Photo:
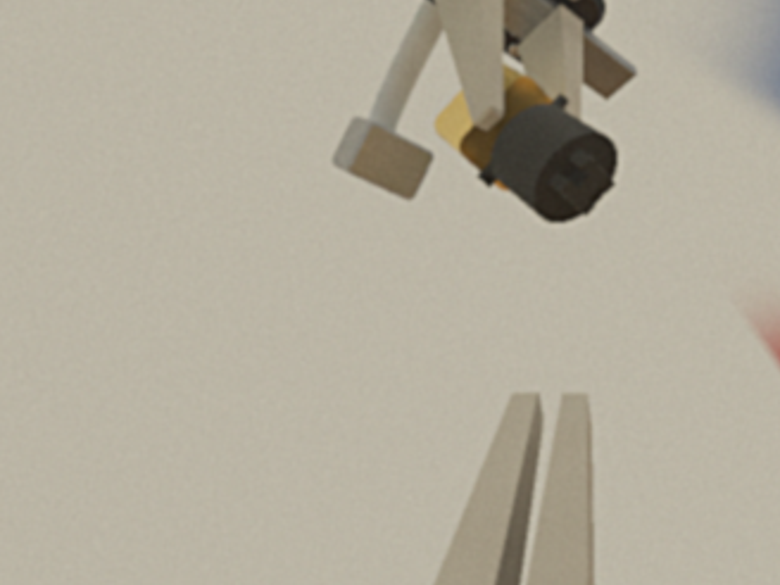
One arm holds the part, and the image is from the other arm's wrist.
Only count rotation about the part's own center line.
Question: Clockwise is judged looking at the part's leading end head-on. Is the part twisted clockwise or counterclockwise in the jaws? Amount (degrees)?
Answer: Clockwise, 12 deg
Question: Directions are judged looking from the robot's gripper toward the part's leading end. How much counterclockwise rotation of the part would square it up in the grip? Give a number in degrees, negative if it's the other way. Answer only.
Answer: -12
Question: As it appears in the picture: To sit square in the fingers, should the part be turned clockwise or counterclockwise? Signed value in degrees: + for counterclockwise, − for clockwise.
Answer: +12
